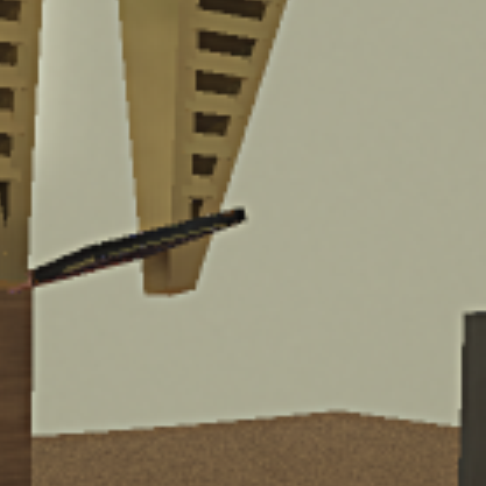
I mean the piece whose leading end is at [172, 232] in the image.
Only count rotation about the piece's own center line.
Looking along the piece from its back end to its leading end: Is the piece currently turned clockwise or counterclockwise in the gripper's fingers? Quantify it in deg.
clockwise, 16 deg
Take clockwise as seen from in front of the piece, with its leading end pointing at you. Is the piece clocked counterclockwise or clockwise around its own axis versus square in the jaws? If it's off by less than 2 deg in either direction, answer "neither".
counterclockwise
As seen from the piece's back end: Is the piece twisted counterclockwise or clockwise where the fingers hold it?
clockwise
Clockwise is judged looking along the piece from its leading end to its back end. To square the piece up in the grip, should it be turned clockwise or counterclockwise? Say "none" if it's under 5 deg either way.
clockwise
